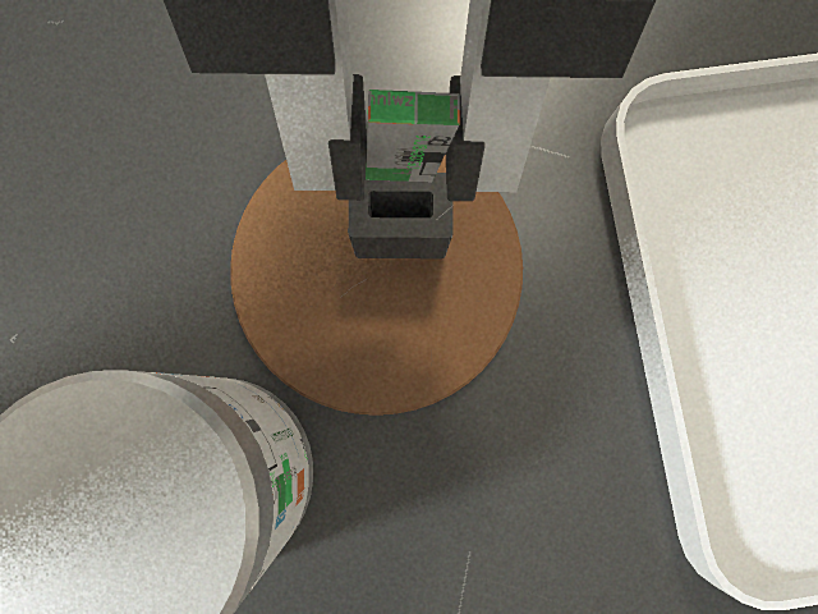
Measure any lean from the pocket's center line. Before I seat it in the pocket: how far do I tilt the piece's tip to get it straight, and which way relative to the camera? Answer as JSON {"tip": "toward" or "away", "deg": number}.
{"tip": "toward", "deg": 5}
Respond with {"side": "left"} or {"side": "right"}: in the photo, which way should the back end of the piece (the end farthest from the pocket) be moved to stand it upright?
{"side": "left"}
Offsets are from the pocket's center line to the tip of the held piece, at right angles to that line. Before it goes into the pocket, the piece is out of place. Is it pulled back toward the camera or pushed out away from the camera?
Pushed out
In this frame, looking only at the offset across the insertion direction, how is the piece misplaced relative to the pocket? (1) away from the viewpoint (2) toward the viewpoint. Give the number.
1
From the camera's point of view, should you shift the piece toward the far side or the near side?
The near side
